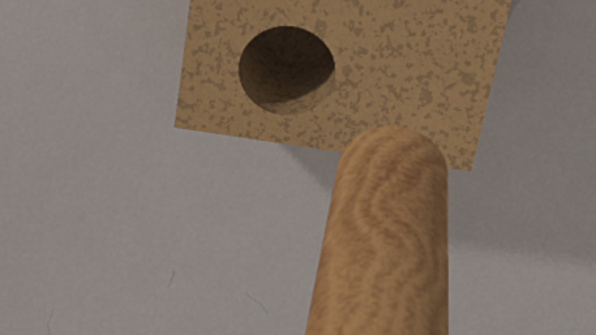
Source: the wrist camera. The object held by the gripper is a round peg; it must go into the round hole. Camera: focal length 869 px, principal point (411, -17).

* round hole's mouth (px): (287, 71)
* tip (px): (392, 173)
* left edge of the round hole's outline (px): (238, 67)
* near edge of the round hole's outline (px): (290, 26)
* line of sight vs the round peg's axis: 36°
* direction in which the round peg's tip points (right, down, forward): [0.04, -0.40, 0.92]
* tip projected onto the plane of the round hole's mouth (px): (386, 73)

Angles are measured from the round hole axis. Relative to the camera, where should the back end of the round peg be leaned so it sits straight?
Toward the camera

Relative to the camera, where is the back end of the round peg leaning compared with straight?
Away from the camera

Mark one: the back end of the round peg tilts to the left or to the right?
left

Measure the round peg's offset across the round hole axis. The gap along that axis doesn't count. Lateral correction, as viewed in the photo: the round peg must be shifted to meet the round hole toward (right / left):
Left

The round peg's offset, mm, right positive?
18.3 mm
